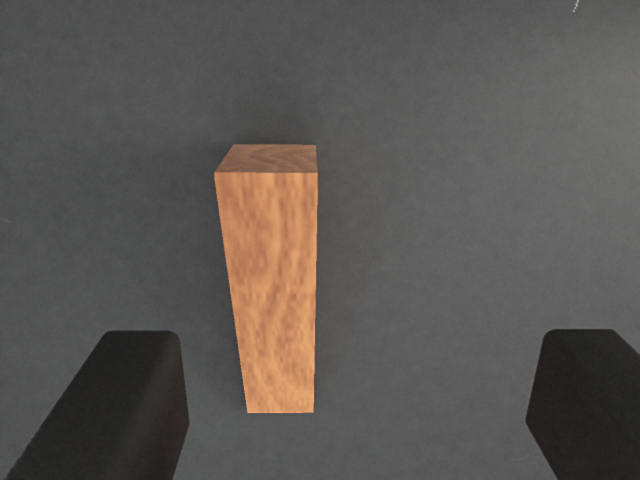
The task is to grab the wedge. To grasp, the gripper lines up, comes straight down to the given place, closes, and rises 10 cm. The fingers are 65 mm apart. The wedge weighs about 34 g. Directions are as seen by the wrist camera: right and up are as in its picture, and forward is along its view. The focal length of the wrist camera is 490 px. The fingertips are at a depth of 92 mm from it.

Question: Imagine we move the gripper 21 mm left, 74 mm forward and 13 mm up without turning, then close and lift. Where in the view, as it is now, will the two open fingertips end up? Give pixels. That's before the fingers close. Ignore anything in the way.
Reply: (182, 277) and (374, 277)

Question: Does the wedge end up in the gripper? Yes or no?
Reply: Yes
